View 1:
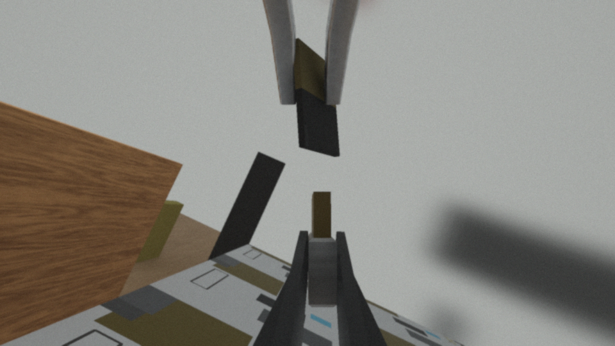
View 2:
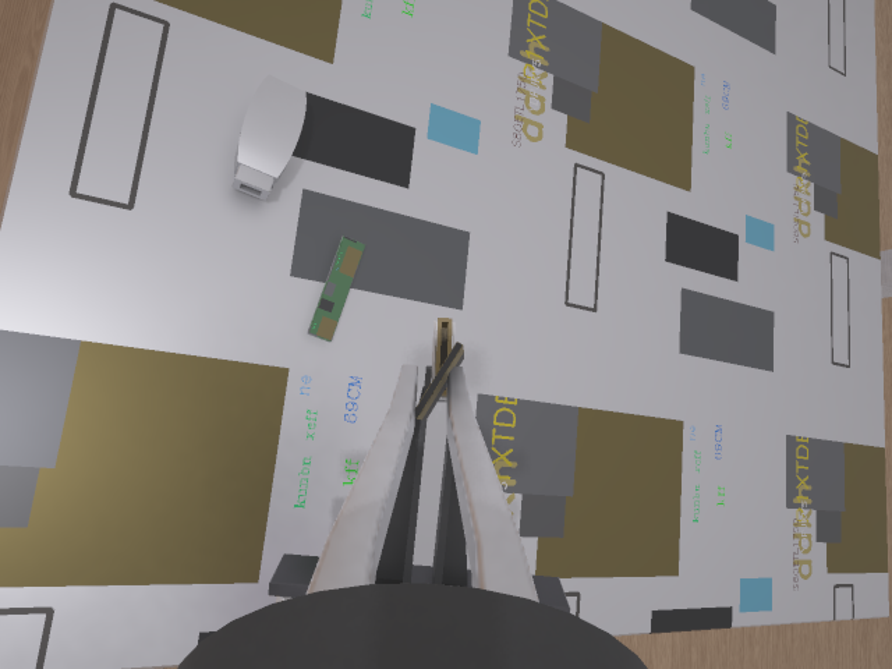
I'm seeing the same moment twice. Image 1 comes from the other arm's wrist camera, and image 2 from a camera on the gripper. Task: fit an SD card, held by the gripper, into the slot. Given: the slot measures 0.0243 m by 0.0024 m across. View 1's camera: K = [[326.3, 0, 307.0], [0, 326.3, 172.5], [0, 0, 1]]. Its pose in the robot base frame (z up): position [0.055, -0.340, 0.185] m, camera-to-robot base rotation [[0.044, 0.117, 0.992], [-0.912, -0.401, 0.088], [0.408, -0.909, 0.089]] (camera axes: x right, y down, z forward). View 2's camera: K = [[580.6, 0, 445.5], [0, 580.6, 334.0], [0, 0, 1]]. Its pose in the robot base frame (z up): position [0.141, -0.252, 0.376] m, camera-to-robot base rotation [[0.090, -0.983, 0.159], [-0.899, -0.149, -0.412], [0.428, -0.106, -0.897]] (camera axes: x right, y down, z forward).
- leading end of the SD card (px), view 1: (321, 152)
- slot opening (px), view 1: (320, 193)
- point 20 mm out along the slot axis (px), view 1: (320, 136)
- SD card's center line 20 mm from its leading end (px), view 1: (317, 90)
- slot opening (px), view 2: (443, 355)
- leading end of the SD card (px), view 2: (442, 387)
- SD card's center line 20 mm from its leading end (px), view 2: (439, 383)
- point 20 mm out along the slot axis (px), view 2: (445, 347)
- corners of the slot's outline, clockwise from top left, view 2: (441, 321), (448, 321), (445, 390), (438, 389)
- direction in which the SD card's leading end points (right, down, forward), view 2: [0.04, 0.16, 0.99]
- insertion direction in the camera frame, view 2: [-0.03, 0.16, 0.99]
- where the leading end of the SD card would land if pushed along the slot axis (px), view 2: (441, 389)
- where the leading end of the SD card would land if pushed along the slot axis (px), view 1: (321, 191)
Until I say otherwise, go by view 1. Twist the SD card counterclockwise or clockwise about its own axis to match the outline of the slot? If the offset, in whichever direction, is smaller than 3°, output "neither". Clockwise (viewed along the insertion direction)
counterclockwise
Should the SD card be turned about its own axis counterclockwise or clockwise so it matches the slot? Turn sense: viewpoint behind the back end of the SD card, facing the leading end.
counterclockwise
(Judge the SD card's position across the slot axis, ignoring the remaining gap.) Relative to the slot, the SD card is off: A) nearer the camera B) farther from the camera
A
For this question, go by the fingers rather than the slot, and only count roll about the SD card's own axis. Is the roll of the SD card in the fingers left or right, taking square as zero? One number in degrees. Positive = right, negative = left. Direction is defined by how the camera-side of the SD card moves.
-29
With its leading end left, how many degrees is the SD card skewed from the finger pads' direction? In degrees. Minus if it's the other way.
-4
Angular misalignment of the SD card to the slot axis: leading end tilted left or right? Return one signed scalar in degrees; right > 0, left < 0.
+4
